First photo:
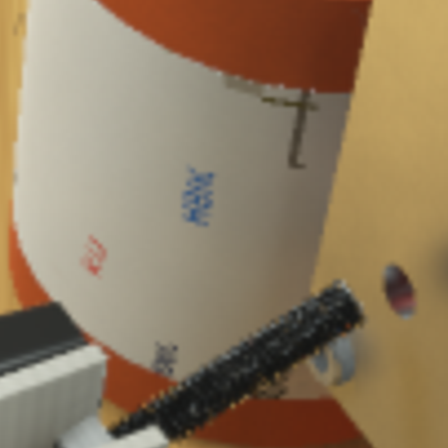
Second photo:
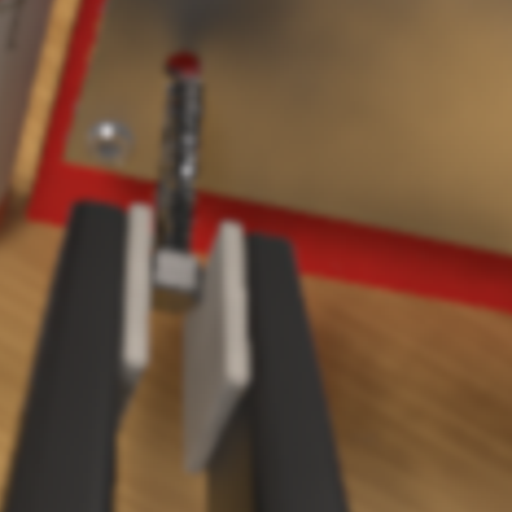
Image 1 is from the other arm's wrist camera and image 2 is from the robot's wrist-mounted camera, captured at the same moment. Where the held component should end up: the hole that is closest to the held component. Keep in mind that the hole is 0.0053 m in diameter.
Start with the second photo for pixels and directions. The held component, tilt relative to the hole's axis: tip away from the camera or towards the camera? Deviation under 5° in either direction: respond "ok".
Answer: towards
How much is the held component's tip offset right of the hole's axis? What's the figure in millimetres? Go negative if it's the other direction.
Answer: 0
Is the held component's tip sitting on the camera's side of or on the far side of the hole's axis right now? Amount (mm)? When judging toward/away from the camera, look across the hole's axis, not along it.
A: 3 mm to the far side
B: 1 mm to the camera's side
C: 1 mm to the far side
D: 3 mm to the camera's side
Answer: B
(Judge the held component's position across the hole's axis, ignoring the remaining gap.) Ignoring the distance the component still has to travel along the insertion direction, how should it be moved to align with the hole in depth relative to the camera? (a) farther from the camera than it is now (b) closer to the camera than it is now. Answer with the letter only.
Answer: a
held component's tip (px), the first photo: (352, 301)
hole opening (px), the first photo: (399, 291)
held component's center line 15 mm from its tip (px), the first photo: (213, 390)
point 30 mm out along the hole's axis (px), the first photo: (115, 397)
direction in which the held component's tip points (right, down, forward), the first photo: [0.84, -0.54, 0.09]
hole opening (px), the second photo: (183, 67)
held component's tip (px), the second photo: (185, 85)
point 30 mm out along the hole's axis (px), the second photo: (181, 226)
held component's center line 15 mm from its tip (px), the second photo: (176, 188)
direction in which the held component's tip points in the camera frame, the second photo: [0.06, -0.89, 0.46]
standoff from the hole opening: 5 mm
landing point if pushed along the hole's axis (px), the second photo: (186, 60)
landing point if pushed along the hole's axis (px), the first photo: (401, 282)
